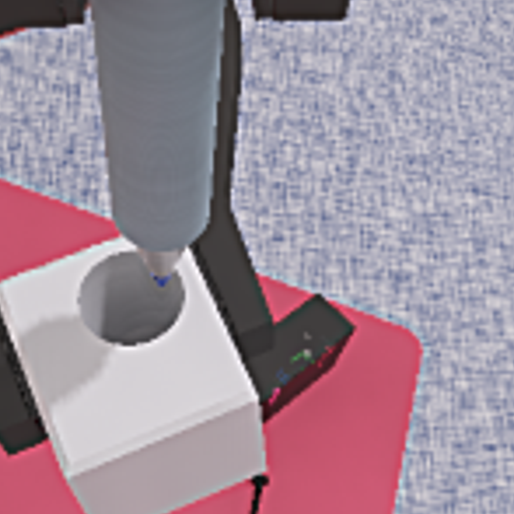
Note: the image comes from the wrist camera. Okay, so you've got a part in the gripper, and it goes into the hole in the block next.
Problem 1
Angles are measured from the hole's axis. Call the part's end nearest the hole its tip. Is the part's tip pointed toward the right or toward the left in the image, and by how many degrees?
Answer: Toward the left, 5°
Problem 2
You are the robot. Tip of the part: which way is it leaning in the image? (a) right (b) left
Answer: b
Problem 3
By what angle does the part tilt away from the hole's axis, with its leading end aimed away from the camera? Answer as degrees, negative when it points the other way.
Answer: 7
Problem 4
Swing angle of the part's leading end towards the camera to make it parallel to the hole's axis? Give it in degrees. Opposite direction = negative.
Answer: 7
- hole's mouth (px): [131, 297]
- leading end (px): [161, 282]
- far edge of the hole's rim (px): [119, 252]
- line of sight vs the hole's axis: 28°
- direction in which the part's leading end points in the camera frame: [-0.13, 0.32, 0.94]
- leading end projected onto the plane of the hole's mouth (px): [163, 289]
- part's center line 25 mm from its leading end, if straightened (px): [143, 209]
